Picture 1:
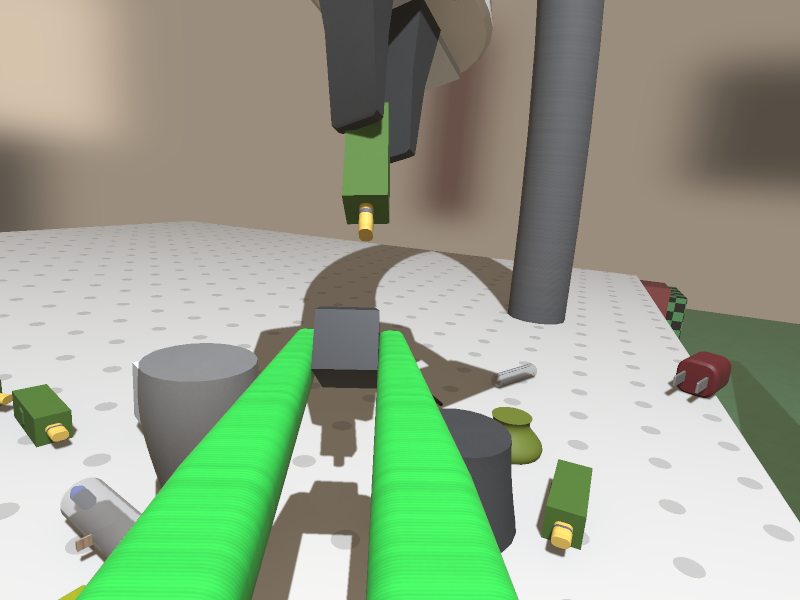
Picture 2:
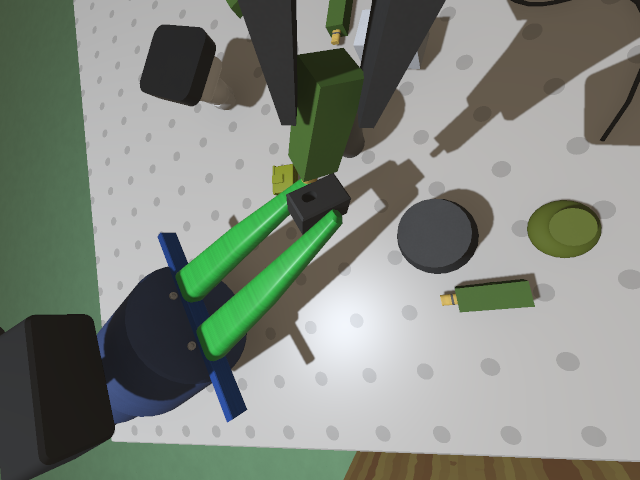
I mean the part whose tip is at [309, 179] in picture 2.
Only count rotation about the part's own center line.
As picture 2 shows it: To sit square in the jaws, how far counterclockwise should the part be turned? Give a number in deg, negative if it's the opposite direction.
-27

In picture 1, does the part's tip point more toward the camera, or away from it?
Toward

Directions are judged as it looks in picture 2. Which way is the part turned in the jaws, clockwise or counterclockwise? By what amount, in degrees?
27° counterclockwise

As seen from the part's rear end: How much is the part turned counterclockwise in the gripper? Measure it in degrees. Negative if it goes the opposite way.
27

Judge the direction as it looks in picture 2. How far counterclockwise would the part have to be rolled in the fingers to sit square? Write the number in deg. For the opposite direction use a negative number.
-27
